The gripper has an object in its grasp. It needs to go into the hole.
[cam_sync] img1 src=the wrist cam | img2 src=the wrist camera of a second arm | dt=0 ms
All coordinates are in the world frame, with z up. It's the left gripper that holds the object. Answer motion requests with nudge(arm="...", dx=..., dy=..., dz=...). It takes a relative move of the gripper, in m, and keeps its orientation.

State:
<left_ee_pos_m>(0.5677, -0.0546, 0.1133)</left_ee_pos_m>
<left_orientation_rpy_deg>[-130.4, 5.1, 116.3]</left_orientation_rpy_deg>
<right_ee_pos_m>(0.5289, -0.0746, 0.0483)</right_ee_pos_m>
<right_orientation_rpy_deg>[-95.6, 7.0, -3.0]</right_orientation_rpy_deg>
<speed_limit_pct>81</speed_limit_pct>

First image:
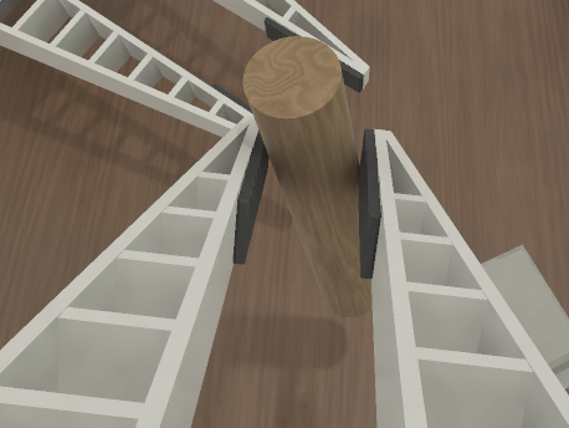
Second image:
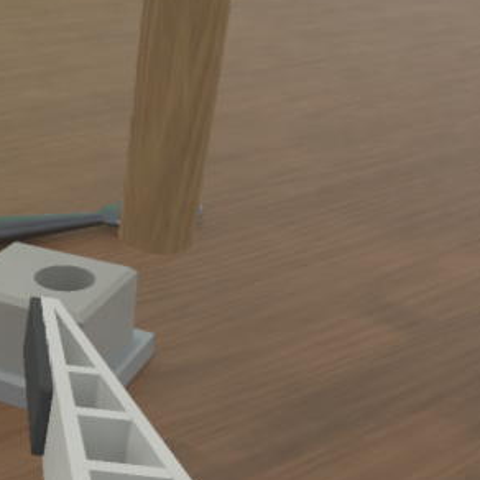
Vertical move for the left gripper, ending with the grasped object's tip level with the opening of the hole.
nudge(arm="left", dx=0.0000, dy=0.0000, dz=-0.0240)
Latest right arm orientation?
[-95.6, 7.0, -3.0]
